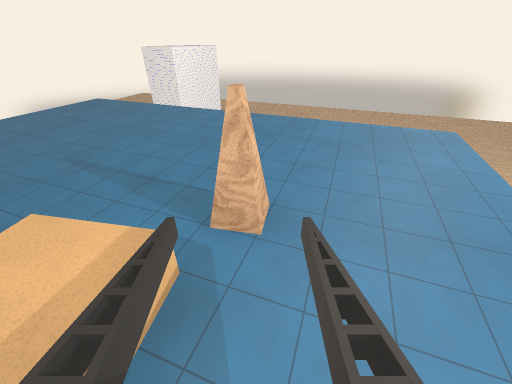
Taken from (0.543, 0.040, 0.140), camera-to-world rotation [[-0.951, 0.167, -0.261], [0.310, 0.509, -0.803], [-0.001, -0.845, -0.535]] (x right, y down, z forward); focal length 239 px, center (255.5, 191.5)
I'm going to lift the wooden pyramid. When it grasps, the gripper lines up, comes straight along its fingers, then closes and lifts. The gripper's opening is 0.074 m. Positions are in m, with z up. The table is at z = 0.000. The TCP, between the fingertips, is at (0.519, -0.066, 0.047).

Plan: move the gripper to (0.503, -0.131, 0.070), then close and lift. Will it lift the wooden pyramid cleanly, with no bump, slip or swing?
Yes.

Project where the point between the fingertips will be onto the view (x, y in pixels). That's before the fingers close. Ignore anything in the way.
(236, 147)

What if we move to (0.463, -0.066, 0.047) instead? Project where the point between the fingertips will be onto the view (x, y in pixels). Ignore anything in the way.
(322, 208)

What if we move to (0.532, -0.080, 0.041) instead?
(212, 224)

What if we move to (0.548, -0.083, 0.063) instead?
(181, 197)

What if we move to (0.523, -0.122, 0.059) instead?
(213, 169)
